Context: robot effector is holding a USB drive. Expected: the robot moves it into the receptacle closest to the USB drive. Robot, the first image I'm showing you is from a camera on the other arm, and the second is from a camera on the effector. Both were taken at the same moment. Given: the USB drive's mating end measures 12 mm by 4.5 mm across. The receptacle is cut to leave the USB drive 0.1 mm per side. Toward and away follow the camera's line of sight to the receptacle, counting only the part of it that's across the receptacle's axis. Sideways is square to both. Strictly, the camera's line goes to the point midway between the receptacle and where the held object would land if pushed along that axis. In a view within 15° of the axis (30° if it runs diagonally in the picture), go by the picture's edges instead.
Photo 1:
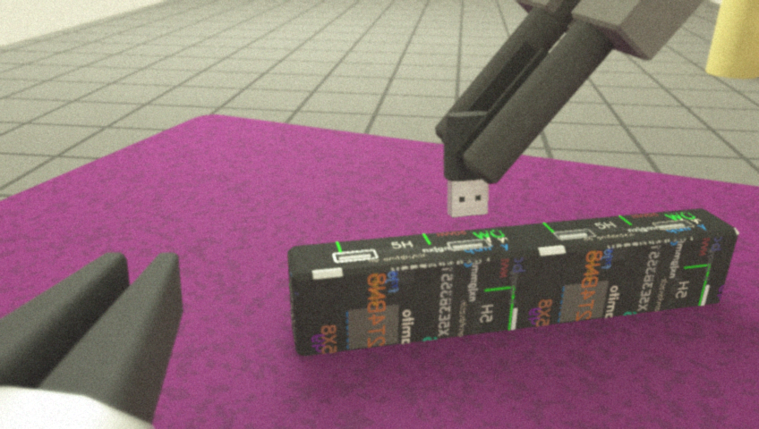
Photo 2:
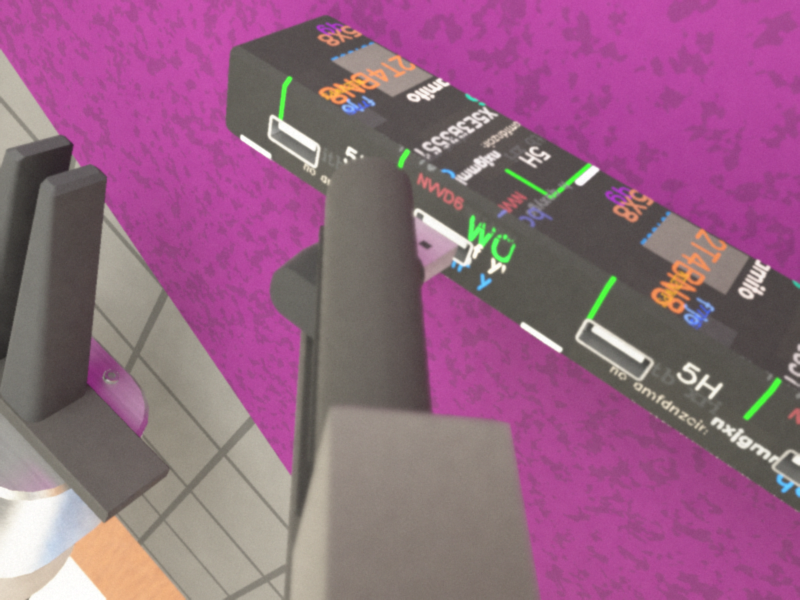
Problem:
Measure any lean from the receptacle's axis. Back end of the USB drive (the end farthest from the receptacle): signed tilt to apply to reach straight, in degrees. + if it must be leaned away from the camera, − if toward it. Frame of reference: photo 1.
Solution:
-7.3°
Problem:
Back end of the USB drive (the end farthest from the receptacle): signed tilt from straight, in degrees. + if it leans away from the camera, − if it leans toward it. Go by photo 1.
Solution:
7.3°
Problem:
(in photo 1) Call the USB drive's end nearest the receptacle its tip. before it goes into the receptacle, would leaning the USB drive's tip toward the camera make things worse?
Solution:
yes
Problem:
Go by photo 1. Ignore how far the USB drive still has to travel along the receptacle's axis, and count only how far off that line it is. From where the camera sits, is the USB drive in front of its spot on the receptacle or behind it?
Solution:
behind
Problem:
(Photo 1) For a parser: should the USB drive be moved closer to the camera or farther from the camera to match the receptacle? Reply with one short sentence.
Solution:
It should be moved closer to the camera.
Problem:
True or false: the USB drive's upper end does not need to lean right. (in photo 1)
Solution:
false
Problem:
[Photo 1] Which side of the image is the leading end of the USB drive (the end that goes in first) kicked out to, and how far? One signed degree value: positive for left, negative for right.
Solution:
-3.5°
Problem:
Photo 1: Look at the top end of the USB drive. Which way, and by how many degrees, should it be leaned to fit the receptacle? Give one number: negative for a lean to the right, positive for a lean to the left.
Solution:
-3.5°
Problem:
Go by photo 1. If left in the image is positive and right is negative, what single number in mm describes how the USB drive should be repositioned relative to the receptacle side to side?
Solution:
-1.2 mm
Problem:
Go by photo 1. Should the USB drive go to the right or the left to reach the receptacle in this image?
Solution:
The right
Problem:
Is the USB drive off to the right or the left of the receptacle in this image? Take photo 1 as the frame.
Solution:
The left
